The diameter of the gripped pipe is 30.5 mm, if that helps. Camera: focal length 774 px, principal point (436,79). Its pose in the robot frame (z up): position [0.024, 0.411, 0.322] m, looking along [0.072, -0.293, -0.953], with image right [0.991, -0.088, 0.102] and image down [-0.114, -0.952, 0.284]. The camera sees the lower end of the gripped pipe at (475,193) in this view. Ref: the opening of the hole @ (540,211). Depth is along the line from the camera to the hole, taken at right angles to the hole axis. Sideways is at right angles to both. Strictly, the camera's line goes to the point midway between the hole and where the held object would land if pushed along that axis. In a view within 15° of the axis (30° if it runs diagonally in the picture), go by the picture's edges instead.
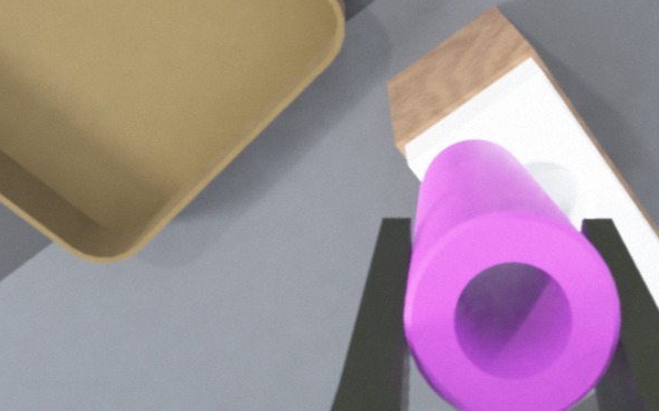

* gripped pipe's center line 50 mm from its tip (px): (486,232)
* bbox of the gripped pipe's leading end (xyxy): [420, 138, 529, 247]
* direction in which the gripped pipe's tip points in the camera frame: [0.00, -0.02, 1.00]
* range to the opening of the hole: 26.4 cm
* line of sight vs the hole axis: 29 degrees
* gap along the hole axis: 34 mm
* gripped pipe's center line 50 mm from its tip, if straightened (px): (509,290)

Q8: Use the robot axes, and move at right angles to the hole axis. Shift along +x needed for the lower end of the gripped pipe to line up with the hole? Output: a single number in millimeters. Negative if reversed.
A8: 25

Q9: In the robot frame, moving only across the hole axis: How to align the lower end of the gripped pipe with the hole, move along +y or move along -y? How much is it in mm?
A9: -y, 26 mm

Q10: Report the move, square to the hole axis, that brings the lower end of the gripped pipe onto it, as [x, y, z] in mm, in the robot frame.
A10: [25.3, -26.1, 0.0]

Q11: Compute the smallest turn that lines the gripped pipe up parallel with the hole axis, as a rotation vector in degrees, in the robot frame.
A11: [16, 4, 0]

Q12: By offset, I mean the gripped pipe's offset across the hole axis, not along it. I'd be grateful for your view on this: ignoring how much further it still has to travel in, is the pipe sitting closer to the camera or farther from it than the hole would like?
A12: closer

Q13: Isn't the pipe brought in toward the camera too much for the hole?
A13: Yes

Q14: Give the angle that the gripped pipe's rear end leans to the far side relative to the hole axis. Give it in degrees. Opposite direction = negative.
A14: -16
